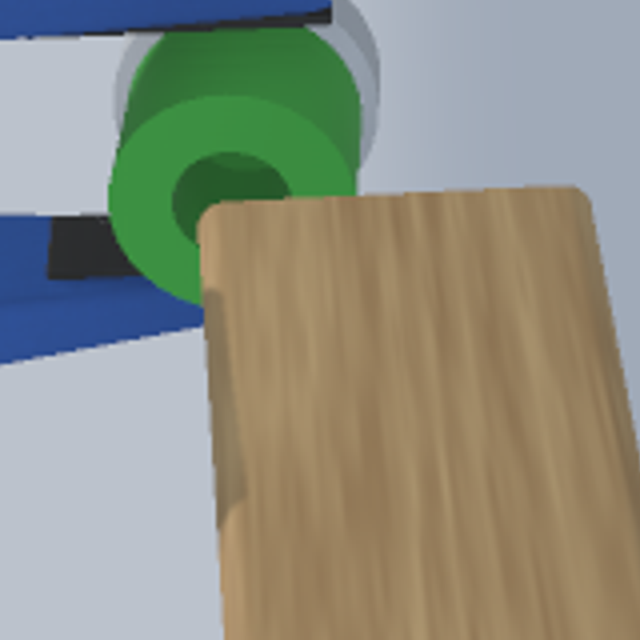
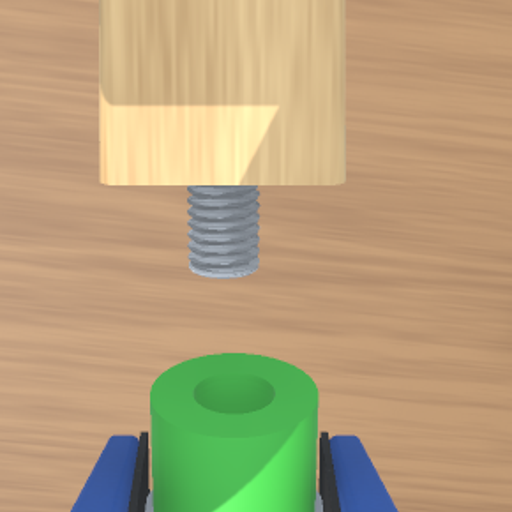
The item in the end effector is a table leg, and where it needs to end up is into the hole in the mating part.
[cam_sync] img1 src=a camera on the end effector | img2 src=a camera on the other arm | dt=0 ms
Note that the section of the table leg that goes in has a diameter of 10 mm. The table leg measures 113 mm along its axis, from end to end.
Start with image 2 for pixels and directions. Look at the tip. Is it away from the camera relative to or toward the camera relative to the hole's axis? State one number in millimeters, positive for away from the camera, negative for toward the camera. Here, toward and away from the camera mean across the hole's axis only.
13.9
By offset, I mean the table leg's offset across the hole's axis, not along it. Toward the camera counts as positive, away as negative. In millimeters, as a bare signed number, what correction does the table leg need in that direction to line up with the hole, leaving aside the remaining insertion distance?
13.9
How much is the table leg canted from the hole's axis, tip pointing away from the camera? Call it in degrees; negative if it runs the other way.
-4.9
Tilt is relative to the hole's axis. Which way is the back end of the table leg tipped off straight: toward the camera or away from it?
The back end is tipped away from the camera.
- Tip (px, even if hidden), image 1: [386, 257]
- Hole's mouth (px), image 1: [232, 205]
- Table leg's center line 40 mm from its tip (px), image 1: [422, 543]
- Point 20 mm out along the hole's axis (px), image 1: [215, 327]
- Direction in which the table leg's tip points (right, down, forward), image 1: [-0.10, -0.50, 0.86]
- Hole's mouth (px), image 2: [234, 392]
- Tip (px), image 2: [223, 267]
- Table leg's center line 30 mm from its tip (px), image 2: [223, 49]
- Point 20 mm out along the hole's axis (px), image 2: [234, 250]
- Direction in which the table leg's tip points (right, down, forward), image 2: [0.00, 0.96, 0.28]
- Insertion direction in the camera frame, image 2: [0.00, 0.93, 0.36]
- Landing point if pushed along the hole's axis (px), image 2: [224, 343]
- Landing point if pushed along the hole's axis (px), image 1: [389, 189]
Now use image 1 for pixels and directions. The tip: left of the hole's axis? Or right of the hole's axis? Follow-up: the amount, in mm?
Right, 13.6 mm
